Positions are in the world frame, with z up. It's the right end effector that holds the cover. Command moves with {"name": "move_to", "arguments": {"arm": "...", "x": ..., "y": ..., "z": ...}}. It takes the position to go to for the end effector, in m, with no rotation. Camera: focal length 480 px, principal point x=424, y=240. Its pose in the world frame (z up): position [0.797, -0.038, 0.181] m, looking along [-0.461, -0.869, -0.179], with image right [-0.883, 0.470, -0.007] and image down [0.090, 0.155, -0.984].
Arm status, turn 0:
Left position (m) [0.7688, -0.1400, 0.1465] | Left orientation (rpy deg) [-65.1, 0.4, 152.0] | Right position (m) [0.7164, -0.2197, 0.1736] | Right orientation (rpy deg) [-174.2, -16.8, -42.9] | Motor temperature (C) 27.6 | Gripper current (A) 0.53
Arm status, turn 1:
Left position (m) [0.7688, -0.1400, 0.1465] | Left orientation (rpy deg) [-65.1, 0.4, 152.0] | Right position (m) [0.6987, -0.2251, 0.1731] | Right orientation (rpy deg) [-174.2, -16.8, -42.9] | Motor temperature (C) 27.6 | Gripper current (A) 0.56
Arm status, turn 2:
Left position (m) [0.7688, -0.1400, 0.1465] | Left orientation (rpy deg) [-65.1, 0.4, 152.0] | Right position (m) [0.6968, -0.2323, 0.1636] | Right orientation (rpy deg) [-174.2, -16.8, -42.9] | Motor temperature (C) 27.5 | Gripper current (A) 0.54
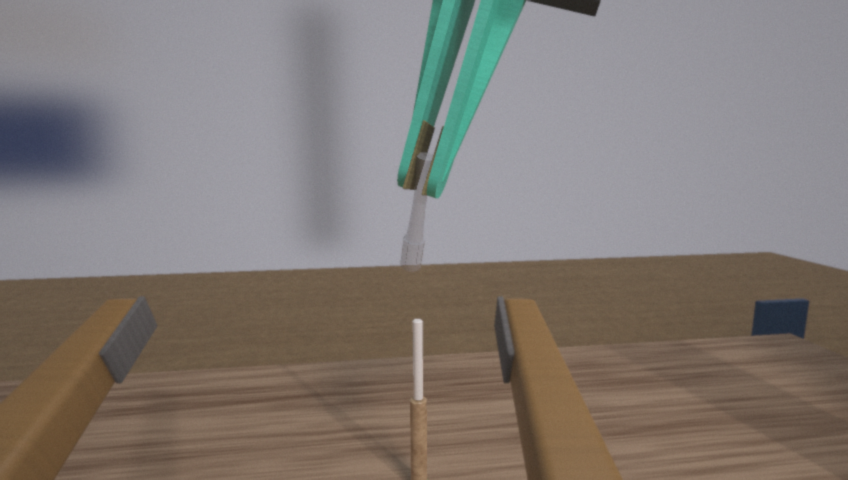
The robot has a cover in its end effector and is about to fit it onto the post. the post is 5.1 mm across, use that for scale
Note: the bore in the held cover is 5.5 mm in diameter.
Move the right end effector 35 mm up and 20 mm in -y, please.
{"name": "move_to", "arguments": {"arm": "right", "x": 0.6968, "y": -0.2523, "z": 0.1986}}
